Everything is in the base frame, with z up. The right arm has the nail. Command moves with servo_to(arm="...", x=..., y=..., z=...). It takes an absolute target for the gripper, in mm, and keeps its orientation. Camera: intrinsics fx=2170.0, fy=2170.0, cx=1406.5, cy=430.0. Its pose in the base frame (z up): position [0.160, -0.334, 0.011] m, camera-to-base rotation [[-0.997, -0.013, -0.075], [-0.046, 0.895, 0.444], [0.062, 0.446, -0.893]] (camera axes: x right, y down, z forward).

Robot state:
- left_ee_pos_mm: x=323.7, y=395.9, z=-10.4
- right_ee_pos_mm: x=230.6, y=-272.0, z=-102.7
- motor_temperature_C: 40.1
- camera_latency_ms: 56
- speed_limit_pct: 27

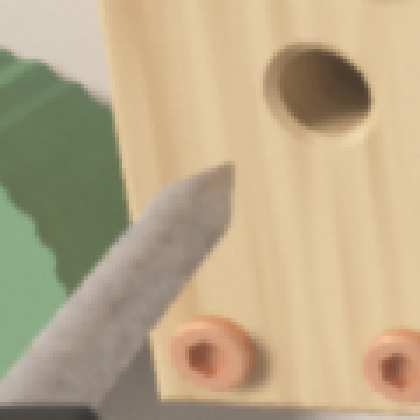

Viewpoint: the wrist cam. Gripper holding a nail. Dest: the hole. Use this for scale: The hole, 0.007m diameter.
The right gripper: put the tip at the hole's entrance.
servo_to(arm="right", x=228.8, y=-273.2, z=-115.7)
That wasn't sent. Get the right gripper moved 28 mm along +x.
servo_to(arm="right", x=258.6, y=-272.0, z=-102.7)
